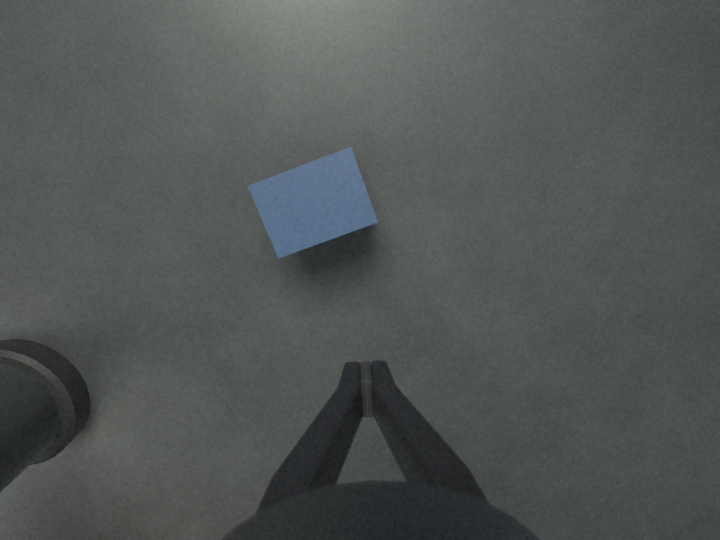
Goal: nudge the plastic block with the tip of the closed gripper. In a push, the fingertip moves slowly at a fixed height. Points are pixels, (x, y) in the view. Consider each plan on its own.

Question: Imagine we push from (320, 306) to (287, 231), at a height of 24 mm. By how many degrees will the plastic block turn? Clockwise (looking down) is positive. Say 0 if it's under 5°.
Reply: 23

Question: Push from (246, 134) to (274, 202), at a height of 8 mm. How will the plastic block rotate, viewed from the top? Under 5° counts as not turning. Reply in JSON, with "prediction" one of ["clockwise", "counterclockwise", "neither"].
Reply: {"prediction": "counterclockwise"}

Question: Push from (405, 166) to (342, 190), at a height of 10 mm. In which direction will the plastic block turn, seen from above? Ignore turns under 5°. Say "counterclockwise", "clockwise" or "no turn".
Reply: no turn

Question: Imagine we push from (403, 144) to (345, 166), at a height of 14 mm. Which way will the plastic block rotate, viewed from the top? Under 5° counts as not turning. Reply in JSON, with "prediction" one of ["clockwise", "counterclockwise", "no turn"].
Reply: {"prediction": "counterclockwise"}

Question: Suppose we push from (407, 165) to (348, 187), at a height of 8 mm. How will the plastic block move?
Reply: It slides along with almost no turn.

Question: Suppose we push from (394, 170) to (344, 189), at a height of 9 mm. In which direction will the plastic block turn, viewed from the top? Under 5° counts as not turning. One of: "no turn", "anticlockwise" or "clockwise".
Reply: no turn
